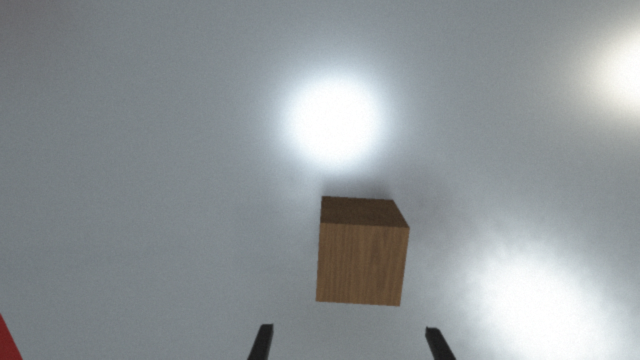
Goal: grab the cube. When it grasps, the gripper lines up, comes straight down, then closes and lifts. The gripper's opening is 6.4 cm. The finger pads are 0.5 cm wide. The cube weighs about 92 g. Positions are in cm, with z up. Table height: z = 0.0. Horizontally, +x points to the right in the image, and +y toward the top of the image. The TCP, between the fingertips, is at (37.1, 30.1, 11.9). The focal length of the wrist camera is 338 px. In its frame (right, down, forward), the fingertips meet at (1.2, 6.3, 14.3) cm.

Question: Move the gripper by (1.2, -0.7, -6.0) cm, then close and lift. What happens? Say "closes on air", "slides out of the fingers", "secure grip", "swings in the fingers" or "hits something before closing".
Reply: closes on air

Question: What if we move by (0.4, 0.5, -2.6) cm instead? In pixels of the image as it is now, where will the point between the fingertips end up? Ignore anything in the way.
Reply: (354, 285)

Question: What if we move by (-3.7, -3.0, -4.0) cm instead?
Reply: (278, 324)

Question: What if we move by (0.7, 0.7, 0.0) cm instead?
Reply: (365, 314)

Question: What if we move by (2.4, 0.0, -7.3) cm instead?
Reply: (380, 251)

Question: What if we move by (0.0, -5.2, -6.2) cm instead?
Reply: (341, 333)

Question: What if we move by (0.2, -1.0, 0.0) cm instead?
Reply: (352, 350)
